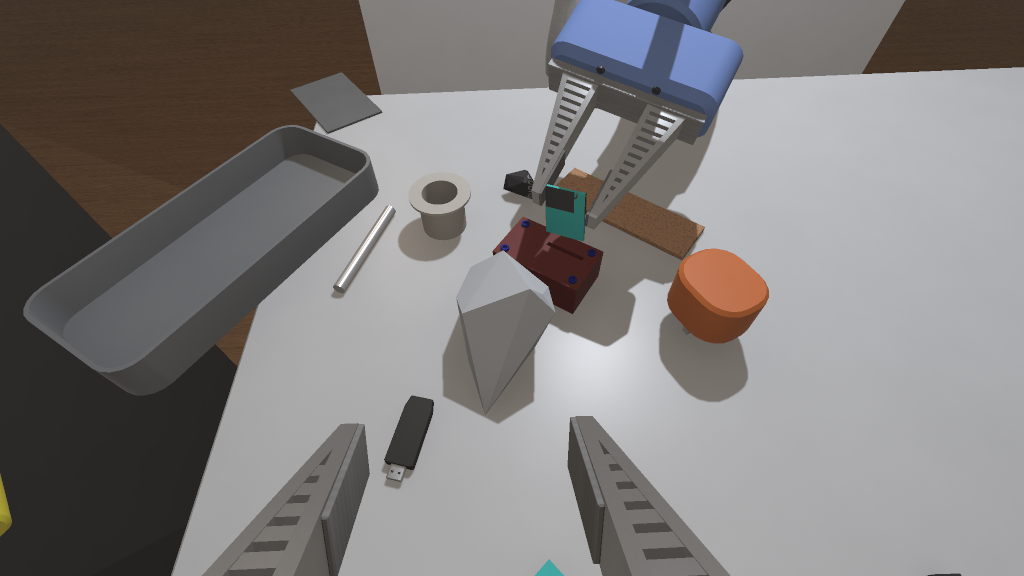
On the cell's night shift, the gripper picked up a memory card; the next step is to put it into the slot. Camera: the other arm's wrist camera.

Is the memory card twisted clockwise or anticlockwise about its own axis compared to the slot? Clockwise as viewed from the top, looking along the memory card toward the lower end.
anticlockwise

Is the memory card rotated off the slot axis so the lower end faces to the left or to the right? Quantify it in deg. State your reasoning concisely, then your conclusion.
Lower end at (564, 235)
30 mm back along its center line: (565, 192)
If it were straight, that would be at (569, 197)
The difference has a component of 4.3 px to the left
At about 1.83 px/mm, that's 4.3 / 1.83 = 2.3 mm
Its top leans asin(2.3 / 30) = 4° that way, so its lower end points to the right
Answer: right, 4 degrees

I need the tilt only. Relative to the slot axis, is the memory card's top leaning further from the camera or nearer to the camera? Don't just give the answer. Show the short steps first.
If it were straight, the memory card would be seen about 44° from end-on
It's seen about 52° from end-on
Its top leans 52 - 44 = 8° further from the camera, so its lower end points nearer to the camera
Answer: further
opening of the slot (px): (565, 251)
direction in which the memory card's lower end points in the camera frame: [0.06, 0.72, 0.69]
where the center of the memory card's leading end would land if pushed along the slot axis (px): (563, 250)
